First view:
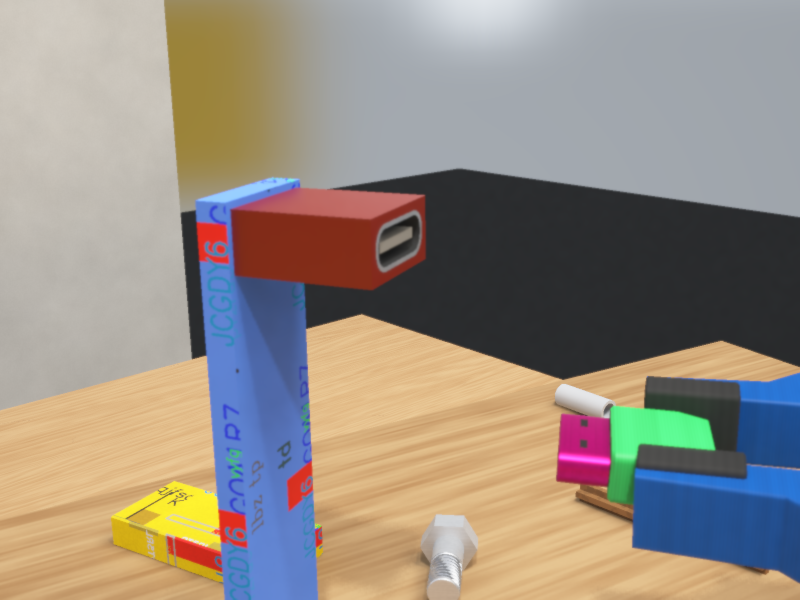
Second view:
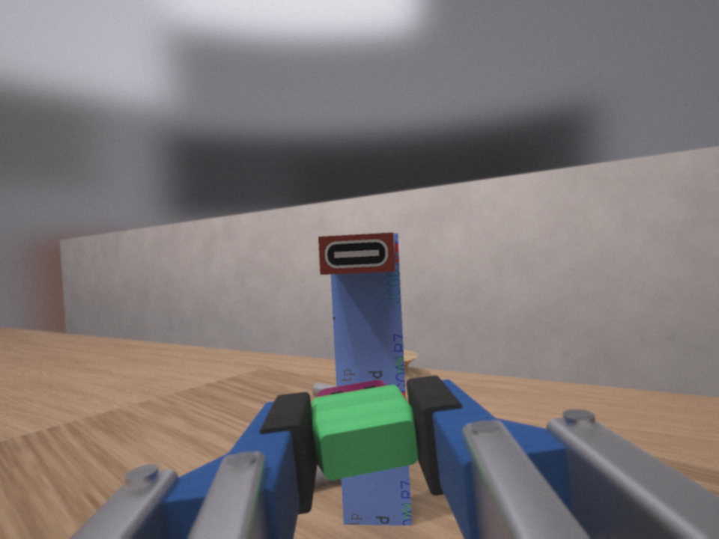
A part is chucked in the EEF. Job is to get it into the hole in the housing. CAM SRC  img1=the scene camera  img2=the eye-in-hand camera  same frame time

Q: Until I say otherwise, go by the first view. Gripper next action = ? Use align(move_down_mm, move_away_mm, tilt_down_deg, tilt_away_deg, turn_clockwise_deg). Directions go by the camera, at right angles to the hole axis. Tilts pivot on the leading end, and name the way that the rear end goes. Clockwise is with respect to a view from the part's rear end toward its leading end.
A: align(-38.7, -14.4, 2, -14, 4)
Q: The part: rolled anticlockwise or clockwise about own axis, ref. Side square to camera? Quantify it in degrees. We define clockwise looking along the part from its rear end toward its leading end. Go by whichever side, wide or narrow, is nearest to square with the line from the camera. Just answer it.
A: anticlockwise, 28.3°
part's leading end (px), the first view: [558, 446]
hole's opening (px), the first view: [399, 240]
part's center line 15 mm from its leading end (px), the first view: [632, 454]
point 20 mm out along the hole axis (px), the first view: [490, 247]
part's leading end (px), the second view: [352, 396]
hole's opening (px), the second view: [356, 253]
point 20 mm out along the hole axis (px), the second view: [349, 253]
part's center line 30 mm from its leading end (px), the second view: [369, 449]
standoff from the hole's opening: 35.0 mm
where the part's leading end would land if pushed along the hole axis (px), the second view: [363, 364]
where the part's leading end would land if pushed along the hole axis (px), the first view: [404, 421]
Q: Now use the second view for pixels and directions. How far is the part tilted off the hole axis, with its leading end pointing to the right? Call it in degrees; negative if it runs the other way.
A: -13.8
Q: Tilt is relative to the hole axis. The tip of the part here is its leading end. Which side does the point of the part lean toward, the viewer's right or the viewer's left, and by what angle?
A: The viewer's left, 13.8°
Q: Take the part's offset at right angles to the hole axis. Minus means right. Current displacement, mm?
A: -2.7 mm
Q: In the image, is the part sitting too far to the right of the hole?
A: Yes
